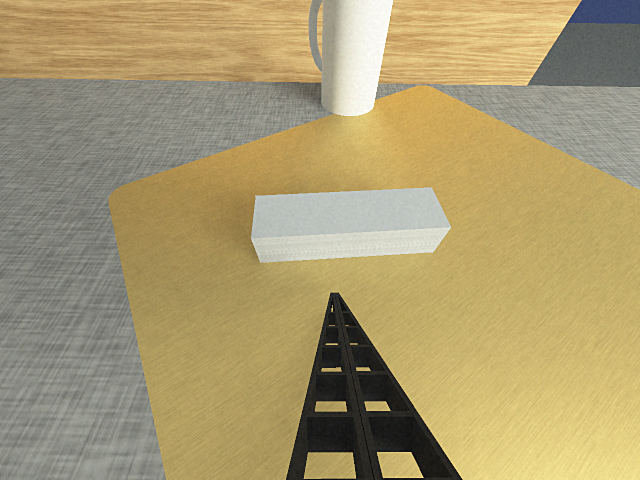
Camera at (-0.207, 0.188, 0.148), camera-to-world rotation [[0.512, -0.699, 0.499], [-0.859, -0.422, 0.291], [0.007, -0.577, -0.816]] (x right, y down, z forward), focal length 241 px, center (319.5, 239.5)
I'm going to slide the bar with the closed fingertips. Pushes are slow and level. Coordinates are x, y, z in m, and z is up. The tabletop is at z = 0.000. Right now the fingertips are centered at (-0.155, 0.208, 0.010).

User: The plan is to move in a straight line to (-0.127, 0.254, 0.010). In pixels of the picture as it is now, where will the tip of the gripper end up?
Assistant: (295, 233)

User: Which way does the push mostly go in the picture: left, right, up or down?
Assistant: up

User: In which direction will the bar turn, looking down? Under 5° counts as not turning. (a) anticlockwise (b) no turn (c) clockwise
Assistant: c

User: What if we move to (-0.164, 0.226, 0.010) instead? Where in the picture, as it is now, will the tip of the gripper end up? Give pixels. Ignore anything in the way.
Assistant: (300, 295)
